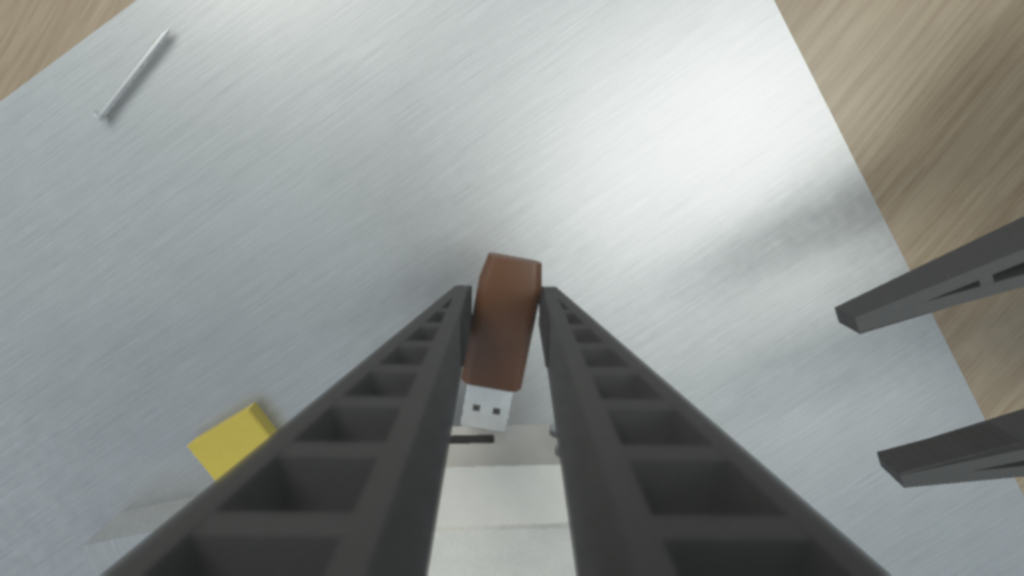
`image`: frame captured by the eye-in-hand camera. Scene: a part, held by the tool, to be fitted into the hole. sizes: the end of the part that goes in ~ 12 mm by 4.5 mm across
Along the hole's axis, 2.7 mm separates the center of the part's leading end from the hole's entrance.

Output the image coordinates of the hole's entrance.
(470, 439)
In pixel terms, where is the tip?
(482, 425)
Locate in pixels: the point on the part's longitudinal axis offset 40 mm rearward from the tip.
(510, 280)
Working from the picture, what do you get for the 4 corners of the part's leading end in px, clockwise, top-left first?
(461, 418), (505, 425), (505, 433), (459, 425)
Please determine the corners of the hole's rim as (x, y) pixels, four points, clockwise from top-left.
(447, 435), (494, 434), (494, 443), (446, 444)
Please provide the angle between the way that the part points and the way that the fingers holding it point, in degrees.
93°
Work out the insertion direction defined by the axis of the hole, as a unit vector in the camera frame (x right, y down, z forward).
[-0.01, 0.98, 0.20]
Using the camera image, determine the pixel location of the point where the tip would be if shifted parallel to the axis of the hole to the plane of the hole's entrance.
(482, 435)
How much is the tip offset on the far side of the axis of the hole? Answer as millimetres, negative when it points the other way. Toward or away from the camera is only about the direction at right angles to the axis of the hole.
2.2
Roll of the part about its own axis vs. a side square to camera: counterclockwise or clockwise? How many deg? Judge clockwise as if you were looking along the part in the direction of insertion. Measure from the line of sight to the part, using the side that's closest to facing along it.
counterclockwise, 2°
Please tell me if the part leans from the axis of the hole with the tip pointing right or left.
left
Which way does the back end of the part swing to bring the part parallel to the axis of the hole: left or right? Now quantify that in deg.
left, 10°
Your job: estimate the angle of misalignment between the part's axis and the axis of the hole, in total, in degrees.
10°
